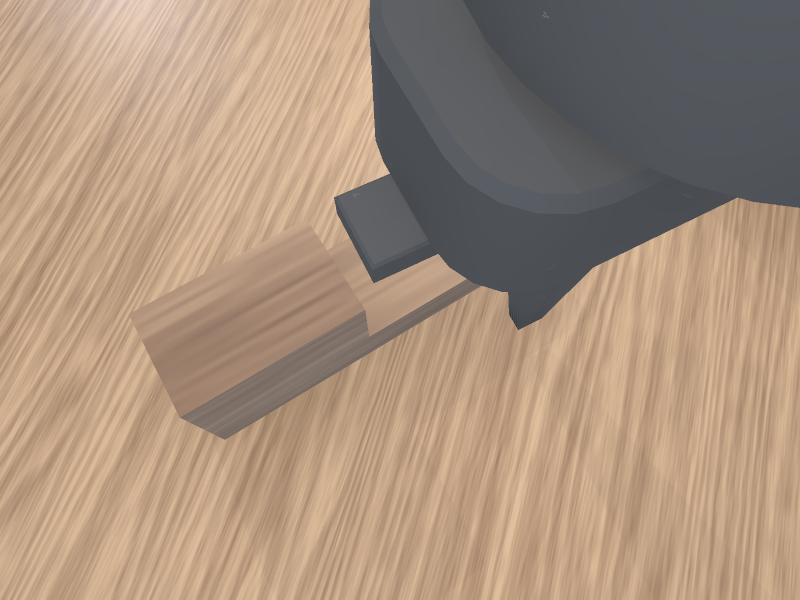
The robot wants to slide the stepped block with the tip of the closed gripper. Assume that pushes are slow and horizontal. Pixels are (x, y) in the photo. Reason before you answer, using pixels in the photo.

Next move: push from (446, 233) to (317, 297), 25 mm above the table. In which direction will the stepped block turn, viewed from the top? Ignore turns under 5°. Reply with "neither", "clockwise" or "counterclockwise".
Center of mass: (327, 304)
The line of the push goes through the center of mass.
That leaves almost no lever to turn it.
Answer: neither
